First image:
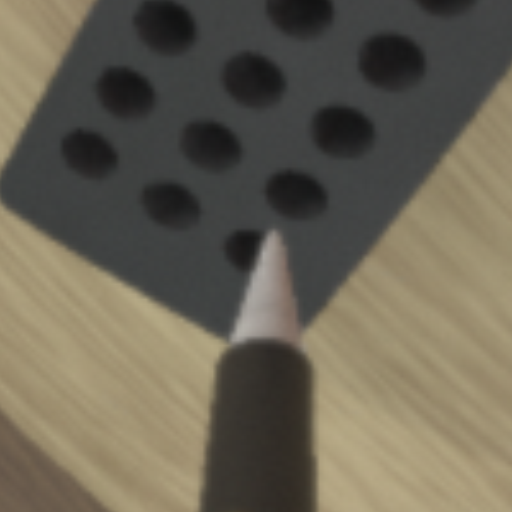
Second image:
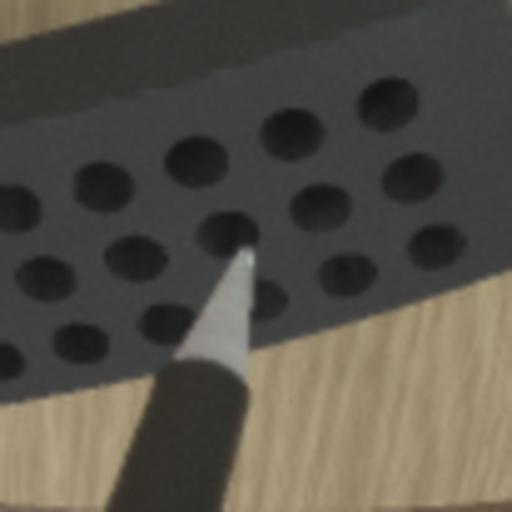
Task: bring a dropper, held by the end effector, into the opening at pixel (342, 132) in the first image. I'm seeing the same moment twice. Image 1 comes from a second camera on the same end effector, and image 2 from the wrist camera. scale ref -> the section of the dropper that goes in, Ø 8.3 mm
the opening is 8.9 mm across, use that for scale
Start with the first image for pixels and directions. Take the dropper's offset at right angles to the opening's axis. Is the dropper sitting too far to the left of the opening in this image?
Yes
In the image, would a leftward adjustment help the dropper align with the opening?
No
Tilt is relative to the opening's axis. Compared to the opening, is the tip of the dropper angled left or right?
Left.
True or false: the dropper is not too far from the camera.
False
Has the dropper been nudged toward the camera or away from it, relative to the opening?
Away from it
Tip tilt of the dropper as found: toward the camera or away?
As found, the tip is tilted 10° away from the camera.
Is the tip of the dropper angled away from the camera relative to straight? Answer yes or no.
yes
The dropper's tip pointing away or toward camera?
away
